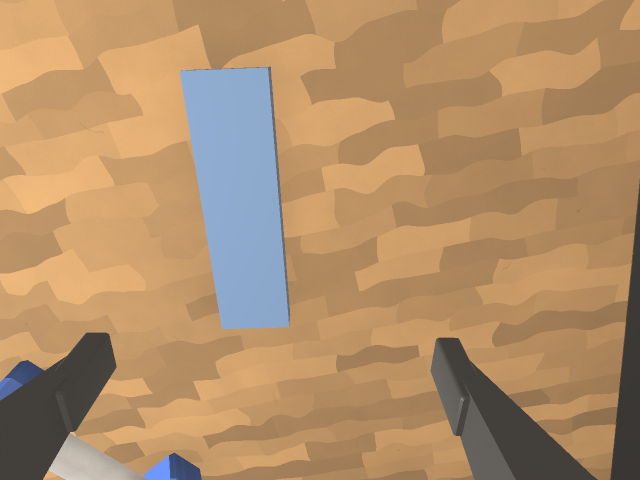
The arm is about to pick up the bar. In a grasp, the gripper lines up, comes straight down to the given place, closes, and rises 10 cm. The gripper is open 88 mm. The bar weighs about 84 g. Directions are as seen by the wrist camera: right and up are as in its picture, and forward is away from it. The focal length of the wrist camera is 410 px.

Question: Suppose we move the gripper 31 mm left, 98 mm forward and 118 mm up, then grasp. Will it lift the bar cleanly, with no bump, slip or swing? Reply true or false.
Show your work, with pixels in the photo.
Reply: Open fingertips: (149, 69) and (321, 74)
Their height above the table: 6 mm
Way in: clear.
The fingers overlap it by 7 mm from their tips.
Width at the pads: 43 mm
Once gripped, the pads press on it head-on.
Weight: about 84 g
Center of mass: (243, 212), 77 mm horizontally from the middle of where it's gripped
The pads can hold that.
Answer: true

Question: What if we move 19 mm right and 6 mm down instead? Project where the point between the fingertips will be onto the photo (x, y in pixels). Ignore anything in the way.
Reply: (342, 372)

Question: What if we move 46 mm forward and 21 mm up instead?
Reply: (287, 265)

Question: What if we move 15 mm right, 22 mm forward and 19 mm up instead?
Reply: (326, 275)

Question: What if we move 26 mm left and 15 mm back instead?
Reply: (156, 370)
